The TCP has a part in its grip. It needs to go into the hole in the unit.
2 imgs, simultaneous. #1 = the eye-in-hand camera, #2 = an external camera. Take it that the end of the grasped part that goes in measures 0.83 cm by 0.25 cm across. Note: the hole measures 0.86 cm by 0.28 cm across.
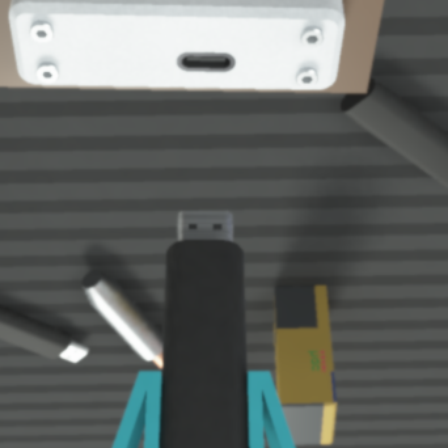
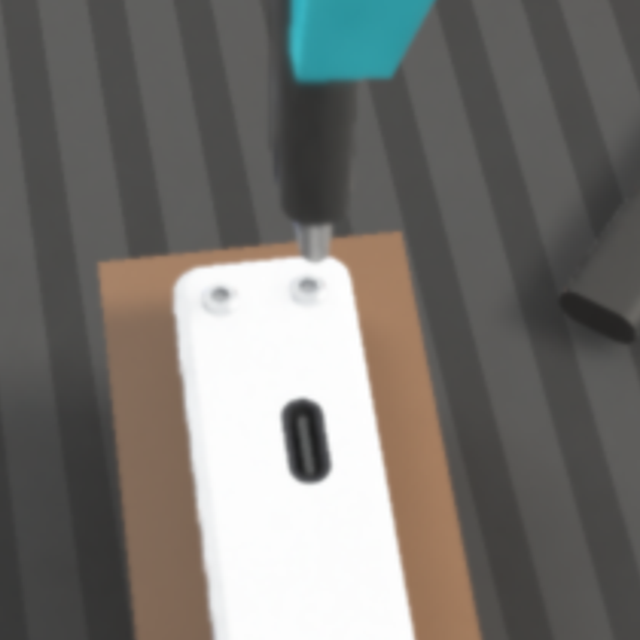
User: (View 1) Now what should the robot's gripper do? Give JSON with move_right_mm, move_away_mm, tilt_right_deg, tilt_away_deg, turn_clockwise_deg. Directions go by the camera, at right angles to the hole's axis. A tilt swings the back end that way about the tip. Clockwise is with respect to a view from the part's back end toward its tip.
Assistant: {"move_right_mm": 0.0, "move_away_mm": 0.0, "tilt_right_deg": 0, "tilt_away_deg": 0, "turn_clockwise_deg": 1}
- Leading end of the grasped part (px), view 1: [205, 215]
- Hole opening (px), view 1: [206, 62]
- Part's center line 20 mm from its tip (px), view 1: [204, 325]
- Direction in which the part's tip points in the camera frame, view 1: [-0.02, -0.77, 0.64]
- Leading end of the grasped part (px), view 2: [309, 227]
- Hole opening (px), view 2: [306, 440]
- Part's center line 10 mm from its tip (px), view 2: [311, 152]
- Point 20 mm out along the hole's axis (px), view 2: [308, 324]
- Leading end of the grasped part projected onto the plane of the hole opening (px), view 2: [305, 441]
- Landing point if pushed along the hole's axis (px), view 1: [205, 62]
